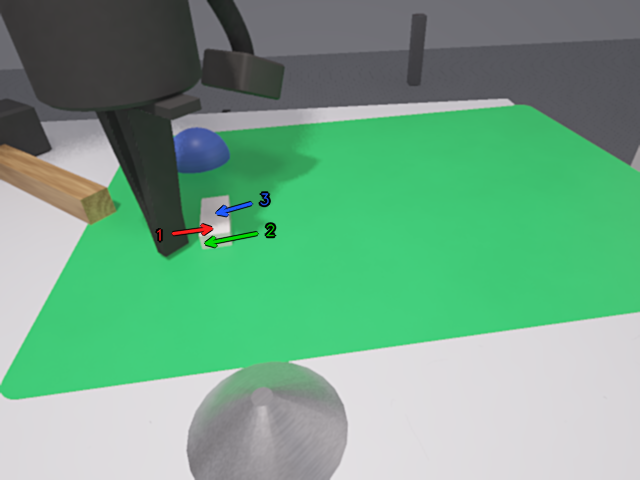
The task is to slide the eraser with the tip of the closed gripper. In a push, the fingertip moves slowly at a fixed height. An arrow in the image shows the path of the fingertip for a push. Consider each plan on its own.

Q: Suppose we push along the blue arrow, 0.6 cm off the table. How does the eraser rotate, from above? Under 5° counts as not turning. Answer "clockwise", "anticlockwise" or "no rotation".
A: anticlockwise

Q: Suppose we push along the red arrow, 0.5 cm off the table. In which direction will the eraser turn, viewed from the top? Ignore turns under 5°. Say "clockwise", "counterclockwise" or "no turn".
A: counterclockwise
